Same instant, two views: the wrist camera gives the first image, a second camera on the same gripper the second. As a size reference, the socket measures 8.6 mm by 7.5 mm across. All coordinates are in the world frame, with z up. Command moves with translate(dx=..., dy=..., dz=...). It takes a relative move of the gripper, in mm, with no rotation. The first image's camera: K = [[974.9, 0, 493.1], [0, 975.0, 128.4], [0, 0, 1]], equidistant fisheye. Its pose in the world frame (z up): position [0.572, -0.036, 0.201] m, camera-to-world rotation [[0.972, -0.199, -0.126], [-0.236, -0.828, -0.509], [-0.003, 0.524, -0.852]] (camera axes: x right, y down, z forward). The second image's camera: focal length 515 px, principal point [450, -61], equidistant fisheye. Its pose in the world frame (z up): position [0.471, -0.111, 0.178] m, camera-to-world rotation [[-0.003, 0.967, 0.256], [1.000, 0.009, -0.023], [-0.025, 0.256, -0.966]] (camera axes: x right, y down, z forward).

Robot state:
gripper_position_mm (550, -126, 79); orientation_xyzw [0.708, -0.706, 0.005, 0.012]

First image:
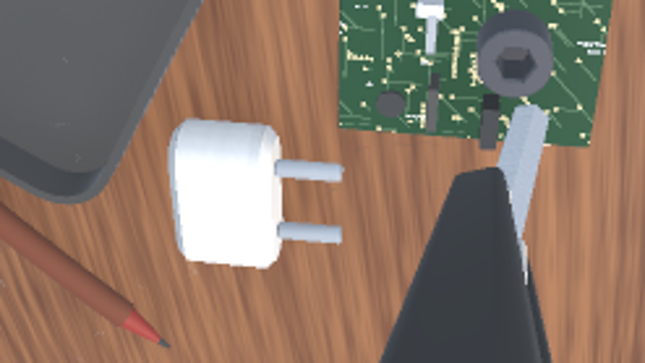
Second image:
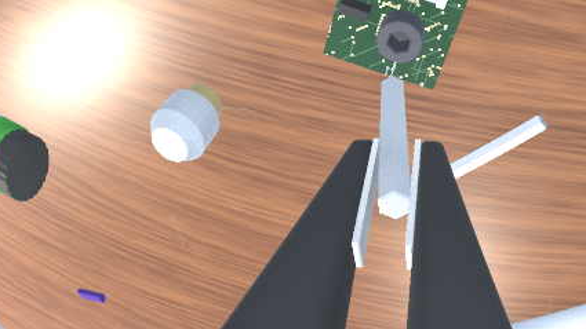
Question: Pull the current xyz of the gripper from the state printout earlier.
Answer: (550, -126, 79)
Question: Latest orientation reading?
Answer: [0.708, -0.706, 0.005, 0.012]
